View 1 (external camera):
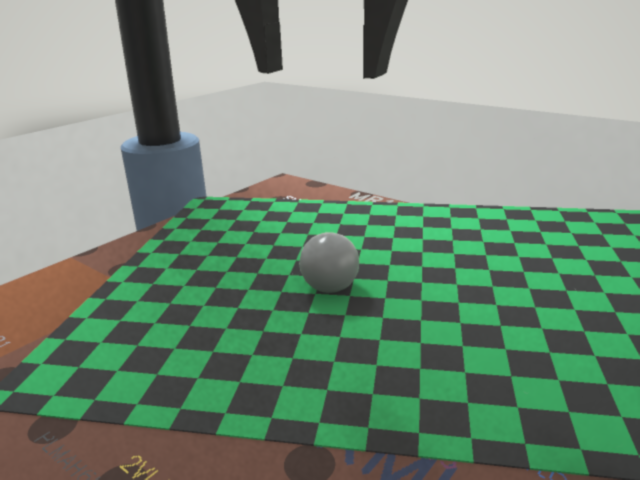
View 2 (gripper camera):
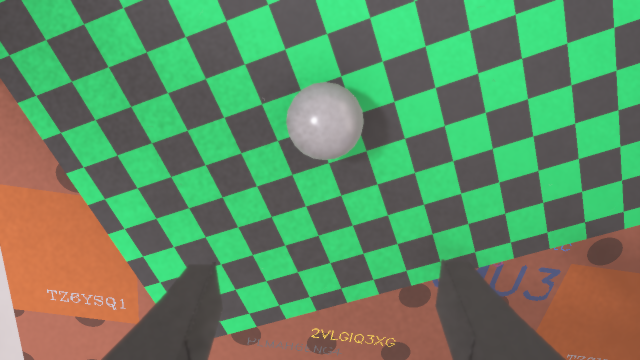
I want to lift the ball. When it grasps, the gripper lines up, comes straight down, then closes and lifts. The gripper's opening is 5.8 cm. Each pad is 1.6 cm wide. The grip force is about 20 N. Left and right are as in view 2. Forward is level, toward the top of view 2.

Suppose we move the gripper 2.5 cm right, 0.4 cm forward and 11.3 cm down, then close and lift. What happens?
A finger hits the ball on the way in.

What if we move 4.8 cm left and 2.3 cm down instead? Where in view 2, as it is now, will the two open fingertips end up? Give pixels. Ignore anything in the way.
(81, 236) and (266, 234)

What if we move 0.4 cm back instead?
(220, 296) and (436, 293)

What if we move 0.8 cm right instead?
(250, 284) and (469, 282)

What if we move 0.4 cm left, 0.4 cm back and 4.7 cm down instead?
(237, 208) and (396, 206)

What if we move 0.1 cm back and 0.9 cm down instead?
(226, 267) and (430, 265)

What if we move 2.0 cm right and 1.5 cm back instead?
(296, 327) and (503, 325)

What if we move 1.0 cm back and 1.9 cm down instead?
(235, 270) and (419, 268)
